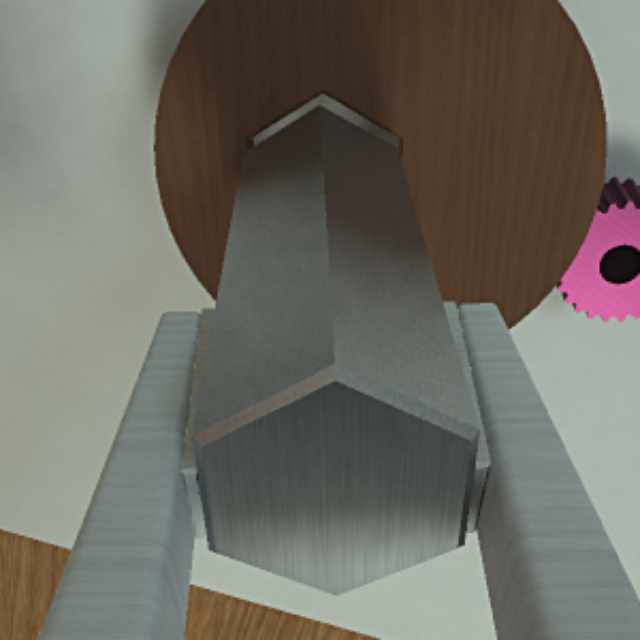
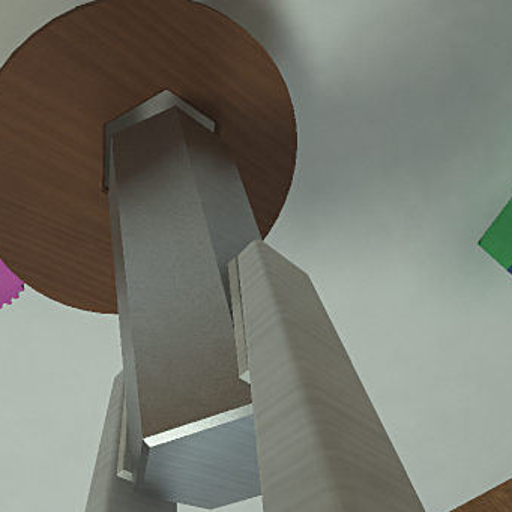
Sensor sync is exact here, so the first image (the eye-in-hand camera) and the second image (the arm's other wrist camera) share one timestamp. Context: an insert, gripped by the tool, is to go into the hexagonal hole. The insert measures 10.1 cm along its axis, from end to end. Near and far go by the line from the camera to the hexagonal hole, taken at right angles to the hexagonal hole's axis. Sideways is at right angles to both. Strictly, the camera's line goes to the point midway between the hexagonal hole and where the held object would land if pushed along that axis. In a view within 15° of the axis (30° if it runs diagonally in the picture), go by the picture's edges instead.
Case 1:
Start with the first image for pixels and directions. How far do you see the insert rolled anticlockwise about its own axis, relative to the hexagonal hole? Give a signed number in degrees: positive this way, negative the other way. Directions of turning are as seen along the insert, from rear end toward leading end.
-0.6
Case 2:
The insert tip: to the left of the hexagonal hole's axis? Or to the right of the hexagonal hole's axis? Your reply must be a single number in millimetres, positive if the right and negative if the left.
0.0
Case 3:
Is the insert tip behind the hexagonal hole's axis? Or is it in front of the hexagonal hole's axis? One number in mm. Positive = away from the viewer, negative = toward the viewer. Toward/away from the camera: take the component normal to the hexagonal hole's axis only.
0.1
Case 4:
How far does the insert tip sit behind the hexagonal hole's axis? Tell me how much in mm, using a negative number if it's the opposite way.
0.1
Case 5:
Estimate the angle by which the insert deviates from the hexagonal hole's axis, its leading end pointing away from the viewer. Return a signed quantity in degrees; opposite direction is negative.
-0.6
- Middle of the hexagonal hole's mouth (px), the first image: (324, 182)
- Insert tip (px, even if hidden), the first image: (320, 191)
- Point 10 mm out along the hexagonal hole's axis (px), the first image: (318, 195)
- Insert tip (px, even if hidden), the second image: (166, 168)
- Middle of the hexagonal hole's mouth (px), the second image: (161, 158)
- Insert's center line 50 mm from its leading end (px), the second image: (189, 281)
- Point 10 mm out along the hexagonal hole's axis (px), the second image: (169, 174)
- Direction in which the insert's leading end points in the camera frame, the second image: [-0.13, -0.78, 0.61]
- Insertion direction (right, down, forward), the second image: [-0.28, -0.71, 0.64]
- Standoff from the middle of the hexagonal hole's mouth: 6.2 mm
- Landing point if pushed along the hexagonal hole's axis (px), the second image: (161, 158)
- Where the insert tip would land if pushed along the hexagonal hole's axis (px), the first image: (324, 182)
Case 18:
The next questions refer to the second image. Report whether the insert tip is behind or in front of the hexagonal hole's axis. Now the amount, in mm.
In front, 0.1 mm
